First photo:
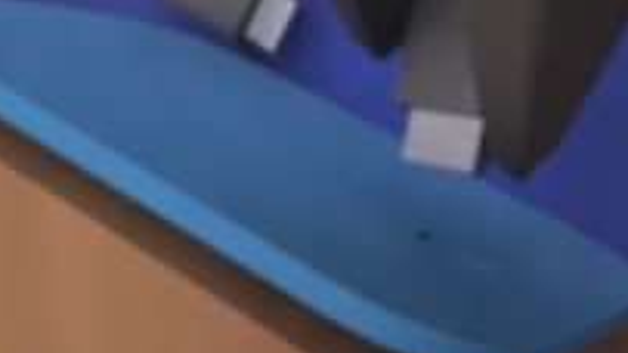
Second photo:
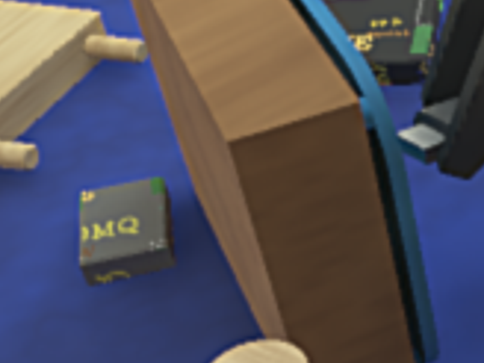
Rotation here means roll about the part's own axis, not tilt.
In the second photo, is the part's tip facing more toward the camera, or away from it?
Toward
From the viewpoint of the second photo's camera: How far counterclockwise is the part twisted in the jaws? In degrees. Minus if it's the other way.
+11
